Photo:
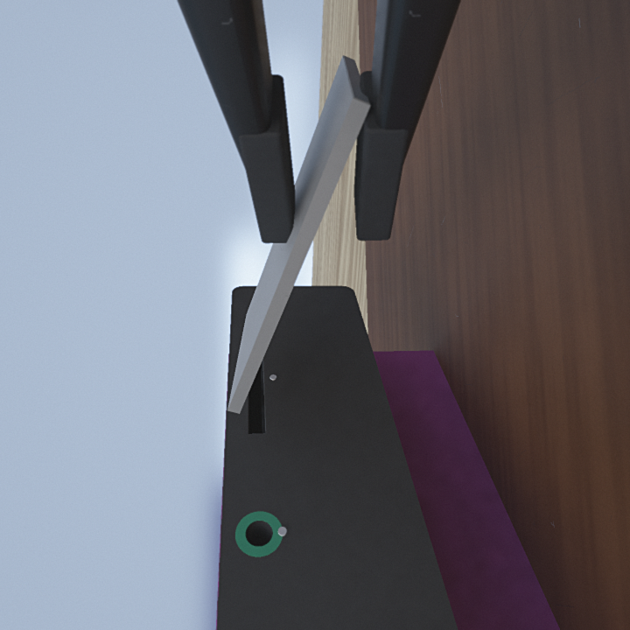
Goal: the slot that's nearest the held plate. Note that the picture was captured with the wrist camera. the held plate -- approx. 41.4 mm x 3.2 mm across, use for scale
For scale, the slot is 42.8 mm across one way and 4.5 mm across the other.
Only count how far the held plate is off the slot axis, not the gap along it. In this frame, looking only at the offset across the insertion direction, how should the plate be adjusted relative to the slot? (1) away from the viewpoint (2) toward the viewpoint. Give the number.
1
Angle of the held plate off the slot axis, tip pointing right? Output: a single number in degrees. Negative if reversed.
-16
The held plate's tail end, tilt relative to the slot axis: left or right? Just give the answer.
Right
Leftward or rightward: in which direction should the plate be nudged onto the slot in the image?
Rightward
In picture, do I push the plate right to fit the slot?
Yes
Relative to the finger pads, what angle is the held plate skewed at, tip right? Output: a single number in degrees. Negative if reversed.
-23
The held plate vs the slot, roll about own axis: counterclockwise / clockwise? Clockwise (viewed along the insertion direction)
Clockwise
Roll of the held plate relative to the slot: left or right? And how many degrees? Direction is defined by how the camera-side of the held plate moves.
Left, 7°
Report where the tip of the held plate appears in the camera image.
(243, 358)
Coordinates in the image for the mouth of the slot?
(256, 378)
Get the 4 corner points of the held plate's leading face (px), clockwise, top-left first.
(246, 314), (255, 317), (239, 414), (227, 411)
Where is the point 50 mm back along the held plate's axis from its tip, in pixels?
(301, 210)
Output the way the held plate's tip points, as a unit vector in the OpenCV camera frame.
[-0.35, 0.75, 0.55]
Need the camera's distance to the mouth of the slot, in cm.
15.5 cm
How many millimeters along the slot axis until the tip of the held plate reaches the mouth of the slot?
11 mm
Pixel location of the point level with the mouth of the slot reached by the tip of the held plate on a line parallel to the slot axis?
(243, 385)
